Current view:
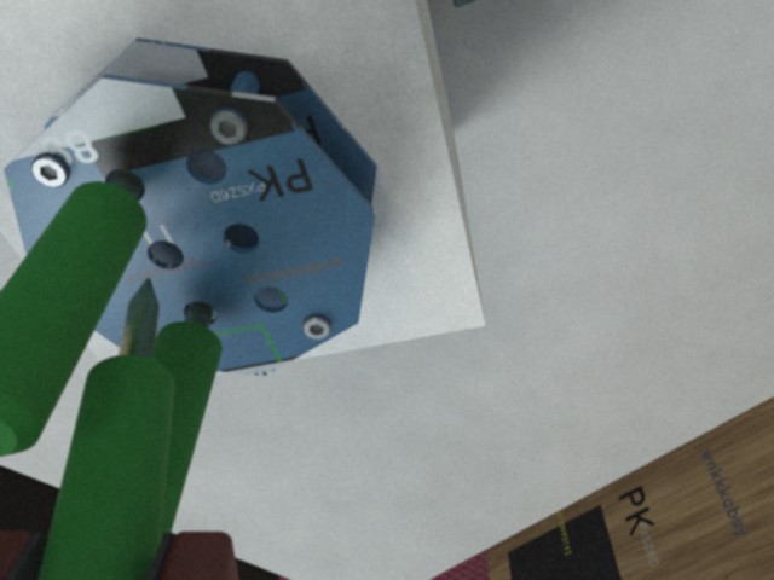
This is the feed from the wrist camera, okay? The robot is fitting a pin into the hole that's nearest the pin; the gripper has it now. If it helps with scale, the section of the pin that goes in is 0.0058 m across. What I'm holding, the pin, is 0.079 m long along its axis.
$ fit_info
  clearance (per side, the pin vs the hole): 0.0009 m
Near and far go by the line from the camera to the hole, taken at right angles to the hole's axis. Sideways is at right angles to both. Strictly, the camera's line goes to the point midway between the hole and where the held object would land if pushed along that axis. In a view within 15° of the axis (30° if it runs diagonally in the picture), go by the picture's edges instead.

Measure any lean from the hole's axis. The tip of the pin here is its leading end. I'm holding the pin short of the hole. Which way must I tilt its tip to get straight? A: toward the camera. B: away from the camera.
A

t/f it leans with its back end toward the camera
true

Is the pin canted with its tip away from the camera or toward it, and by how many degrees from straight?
Tip away from the camera, 5.5°

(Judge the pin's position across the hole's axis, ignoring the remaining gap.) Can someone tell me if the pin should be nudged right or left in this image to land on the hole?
It should be nudged right.

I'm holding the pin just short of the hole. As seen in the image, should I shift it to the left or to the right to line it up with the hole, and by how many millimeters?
To the right, 1 mm

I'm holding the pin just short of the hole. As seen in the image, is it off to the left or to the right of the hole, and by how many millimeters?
To the left, 1 mm

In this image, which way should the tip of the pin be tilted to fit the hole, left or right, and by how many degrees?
Right, 8.9 degrees

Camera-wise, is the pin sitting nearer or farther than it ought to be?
farther
